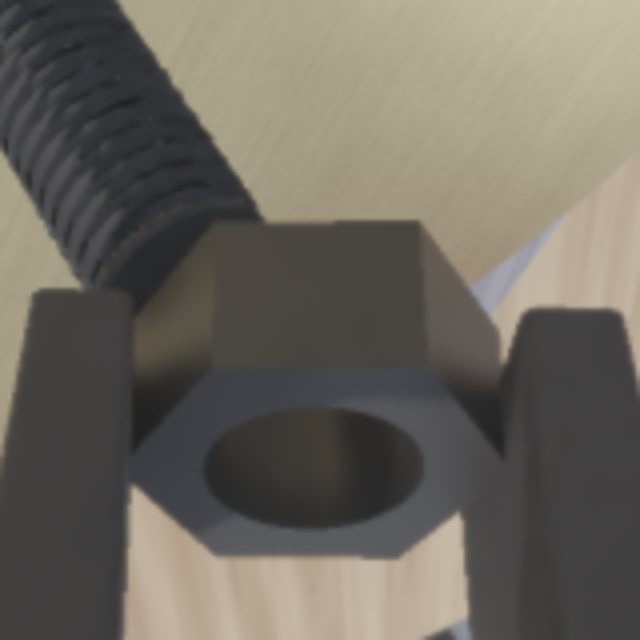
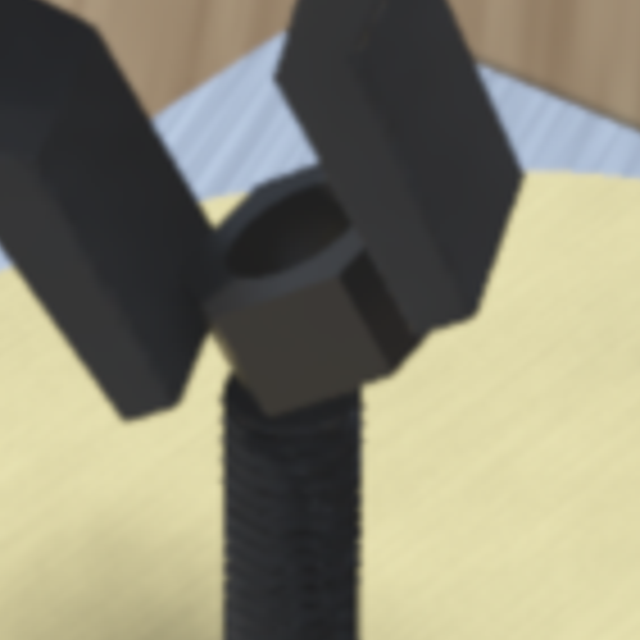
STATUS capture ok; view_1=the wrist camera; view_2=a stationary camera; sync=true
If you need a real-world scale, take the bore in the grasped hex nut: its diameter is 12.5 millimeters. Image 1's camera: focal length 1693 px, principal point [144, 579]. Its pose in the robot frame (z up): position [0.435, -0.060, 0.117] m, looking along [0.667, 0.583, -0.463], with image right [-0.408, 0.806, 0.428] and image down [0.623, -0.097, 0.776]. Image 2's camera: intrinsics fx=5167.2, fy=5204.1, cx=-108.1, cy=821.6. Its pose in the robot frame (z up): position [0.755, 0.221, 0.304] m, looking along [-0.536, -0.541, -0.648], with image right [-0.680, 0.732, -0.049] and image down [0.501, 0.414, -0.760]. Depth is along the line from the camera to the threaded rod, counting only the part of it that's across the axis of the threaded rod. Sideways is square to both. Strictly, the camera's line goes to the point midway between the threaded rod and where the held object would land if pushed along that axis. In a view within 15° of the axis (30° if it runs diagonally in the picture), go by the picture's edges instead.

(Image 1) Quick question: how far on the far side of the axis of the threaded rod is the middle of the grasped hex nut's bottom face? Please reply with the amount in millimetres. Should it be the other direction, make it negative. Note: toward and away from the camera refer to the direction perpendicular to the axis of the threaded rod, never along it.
2.1

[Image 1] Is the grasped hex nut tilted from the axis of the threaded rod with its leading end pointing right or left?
Right

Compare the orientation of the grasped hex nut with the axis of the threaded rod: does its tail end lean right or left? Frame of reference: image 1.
Left
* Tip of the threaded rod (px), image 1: [188, 278]
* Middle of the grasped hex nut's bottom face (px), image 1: [310, 327]
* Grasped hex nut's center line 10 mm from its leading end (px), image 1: [313, 468]
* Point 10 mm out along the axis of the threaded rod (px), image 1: [264, 398]
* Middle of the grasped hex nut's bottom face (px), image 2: [352, 329]
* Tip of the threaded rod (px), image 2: [292, 386]
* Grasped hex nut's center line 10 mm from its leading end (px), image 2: [296, 231]
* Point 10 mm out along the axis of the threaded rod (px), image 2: [292, 284]
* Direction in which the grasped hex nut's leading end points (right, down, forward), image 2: [0.49, 0.73, 0.48]
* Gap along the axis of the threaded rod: 6.4 mm
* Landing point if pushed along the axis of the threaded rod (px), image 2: [351, 395]
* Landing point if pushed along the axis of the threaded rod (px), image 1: [260, 253]
